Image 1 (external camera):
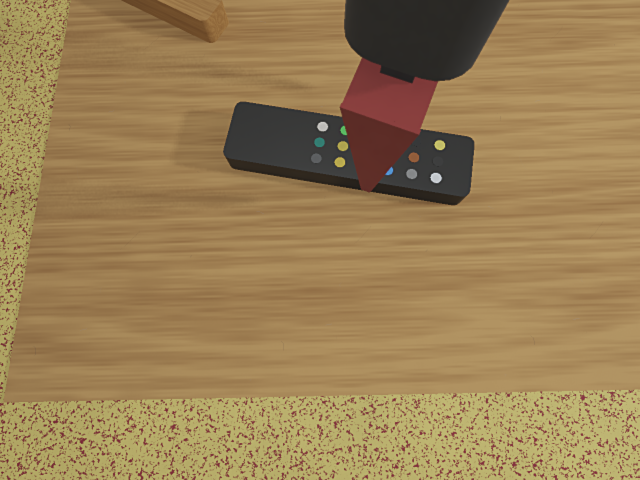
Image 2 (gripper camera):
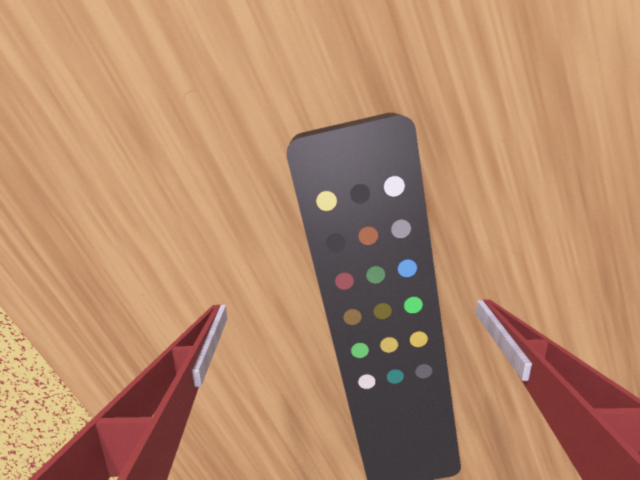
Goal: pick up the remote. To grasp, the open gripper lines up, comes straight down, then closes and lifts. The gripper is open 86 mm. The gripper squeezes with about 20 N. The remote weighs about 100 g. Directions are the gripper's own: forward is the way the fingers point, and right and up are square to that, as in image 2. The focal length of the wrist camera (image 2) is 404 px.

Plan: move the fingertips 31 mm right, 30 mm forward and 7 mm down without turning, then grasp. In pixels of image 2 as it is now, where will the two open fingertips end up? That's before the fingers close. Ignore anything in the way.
(317, 287) and (521, 283)

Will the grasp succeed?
Yes

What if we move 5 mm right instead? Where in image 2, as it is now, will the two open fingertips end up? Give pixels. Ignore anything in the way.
(241, 311) and (490, 306)

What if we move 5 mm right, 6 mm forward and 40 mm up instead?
(235, 195) and (500, 190)
